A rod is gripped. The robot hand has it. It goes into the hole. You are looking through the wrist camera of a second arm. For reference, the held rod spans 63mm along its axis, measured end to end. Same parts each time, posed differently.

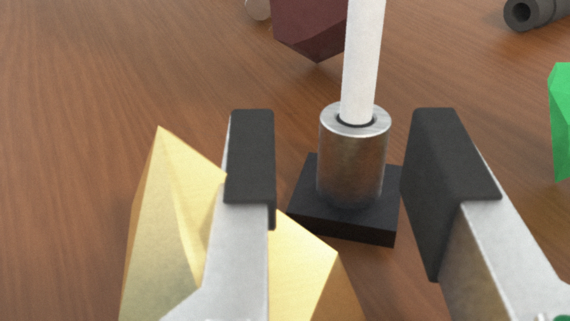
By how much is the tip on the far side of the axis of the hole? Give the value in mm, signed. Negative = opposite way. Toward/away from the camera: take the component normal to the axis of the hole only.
0
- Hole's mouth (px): [355, 116]

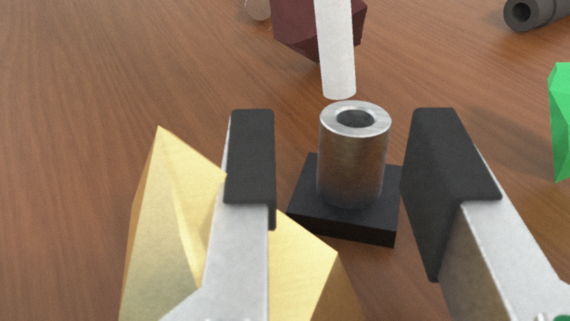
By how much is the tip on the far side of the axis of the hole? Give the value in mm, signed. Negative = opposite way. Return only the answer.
+1
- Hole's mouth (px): [355, 116]

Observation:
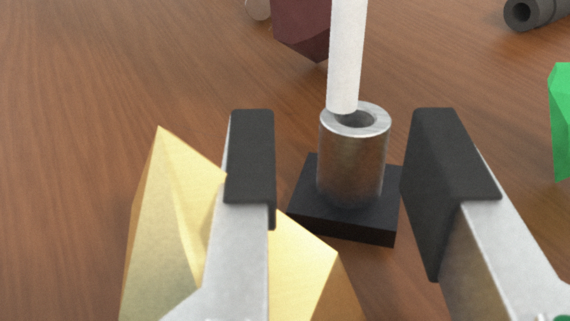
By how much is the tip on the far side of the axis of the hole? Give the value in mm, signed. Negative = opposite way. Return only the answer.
+5
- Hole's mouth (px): [355, 116]

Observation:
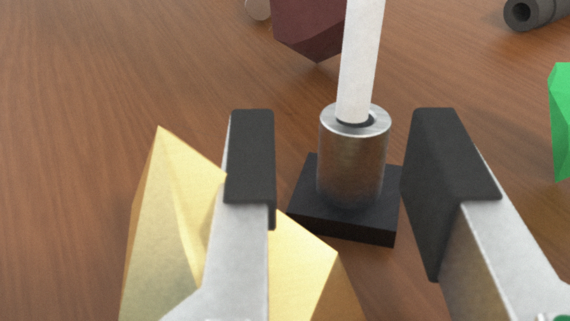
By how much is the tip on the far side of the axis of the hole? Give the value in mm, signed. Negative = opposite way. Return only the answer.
-4
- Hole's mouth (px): [355, 116]

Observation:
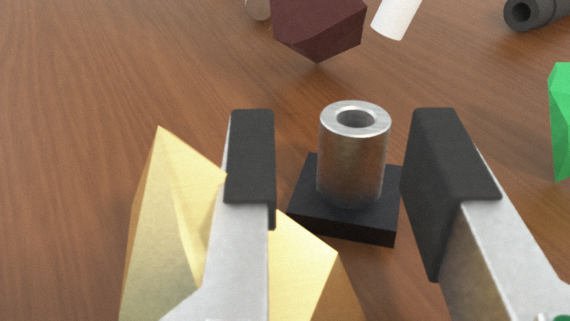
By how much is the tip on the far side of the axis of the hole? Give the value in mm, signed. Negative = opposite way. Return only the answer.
+7
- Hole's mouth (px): [355, 116]

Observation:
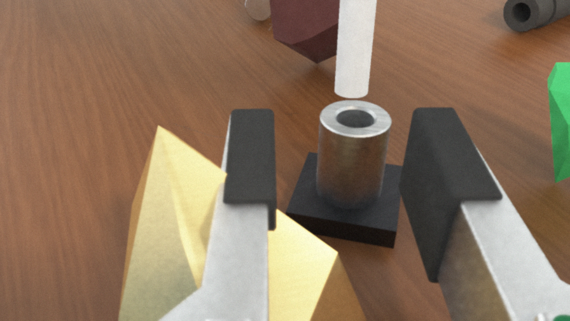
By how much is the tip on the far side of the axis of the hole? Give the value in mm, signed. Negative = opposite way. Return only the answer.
0
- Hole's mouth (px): [355, 116]

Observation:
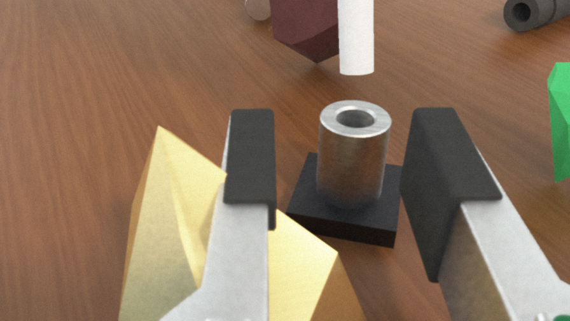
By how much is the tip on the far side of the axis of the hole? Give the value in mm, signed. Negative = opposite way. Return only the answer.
+1
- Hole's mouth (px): [355, 116]
